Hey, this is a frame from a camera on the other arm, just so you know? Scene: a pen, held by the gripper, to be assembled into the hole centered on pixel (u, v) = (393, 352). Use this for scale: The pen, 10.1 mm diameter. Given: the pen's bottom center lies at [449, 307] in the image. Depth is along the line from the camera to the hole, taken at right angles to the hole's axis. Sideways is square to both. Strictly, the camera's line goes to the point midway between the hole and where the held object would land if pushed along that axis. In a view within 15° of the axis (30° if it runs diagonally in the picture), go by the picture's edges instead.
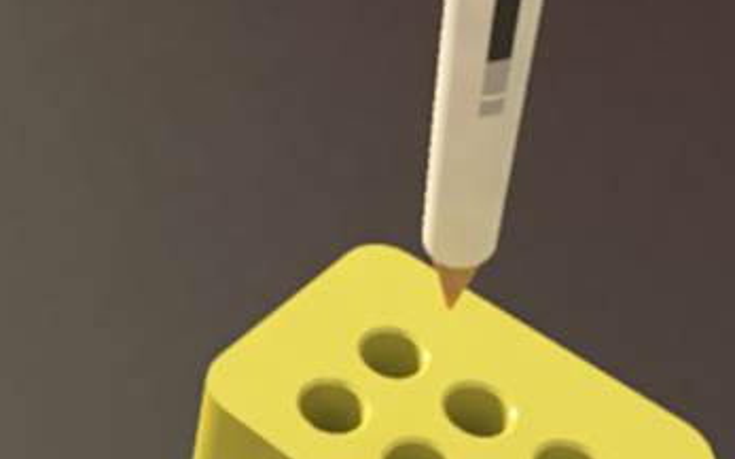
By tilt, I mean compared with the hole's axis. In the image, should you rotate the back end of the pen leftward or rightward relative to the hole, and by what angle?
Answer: Rightward, 6°
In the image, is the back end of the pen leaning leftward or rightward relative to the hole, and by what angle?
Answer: Leftward, 6°
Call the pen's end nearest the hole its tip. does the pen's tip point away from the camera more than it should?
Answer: yes
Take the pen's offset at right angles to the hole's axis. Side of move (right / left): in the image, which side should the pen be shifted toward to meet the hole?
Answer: Left
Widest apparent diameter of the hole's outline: 65 px
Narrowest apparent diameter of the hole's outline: 45 px
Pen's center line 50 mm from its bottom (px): [476, 117]
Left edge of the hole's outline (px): [362, 342]
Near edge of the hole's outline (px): [385, 374]
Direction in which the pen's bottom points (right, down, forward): [0.20, 0.49, 0.85]
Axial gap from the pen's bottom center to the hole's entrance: 11.8 mm
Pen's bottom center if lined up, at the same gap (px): [409, 304]
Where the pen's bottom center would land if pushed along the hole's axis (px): [432, 355]
